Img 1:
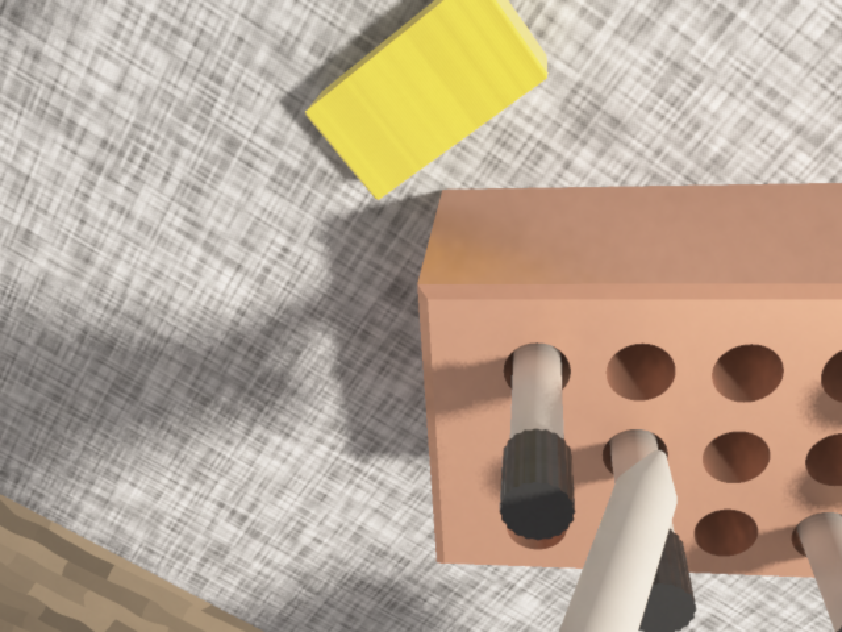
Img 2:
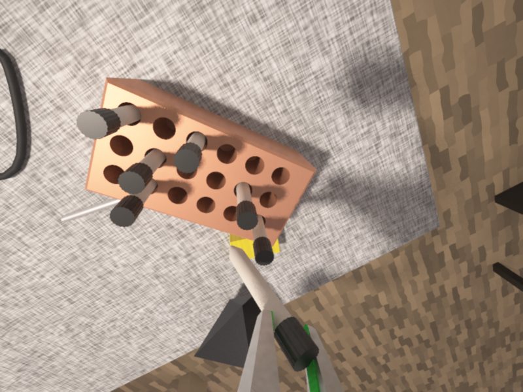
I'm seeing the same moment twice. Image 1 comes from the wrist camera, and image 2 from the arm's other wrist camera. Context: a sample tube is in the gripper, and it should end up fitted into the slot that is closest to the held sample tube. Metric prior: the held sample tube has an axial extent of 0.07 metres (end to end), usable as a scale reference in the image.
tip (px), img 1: x=658, y=455
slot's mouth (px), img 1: x=640, y=372
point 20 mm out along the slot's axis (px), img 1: x=653, y=438
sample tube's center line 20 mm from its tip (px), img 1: x=623, y=557
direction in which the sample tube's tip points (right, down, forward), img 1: [0.42, -0.57, 0.70]
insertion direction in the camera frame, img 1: [0.11, -0.48, 0.87]
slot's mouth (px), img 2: x=232, y=213
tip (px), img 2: x=231, y=246
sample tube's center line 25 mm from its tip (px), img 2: x=250, y=275
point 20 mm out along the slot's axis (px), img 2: x=232, y=229
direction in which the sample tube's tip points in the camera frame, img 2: [-0.48, -0.39, 0.79]
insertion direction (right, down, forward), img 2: [-0.13, -0.43, 0.89]
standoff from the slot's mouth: 30.7 mm
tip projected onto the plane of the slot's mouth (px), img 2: x=230, y=219
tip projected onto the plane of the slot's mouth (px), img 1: x=638, y=350
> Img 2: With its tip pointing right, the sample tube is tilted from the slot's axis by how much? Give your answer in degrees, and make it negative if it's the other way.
-21
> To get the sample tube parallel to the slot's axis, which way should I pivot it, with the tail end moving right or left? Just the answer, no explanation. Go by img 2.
left
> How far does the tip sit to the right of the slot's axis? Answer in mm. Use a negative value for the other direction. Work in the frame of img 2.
-1.2
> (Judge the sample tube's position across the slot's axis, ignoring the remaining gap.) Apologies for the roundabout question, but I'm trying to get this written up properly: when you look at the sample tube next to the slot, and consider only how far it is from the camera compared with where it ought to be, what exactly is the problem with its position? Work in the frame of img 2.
It's too far from the camera
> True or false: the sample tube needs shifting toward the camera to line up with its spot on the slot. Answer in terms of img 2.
True
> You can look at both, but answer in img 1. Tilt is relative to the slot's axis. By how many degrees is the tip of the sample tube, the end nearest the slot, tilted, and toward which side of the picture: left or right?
21° to the right
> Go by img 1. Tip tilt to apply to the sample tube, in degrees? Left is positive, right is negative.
+21°
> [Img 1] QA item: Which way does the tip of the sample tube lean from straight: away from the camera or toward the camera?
The tip leans 4° toward the camera.
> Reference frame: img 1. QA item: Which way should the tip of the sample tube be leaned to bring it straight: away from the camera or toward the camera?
The tip should be leaned 4° away from the camera.
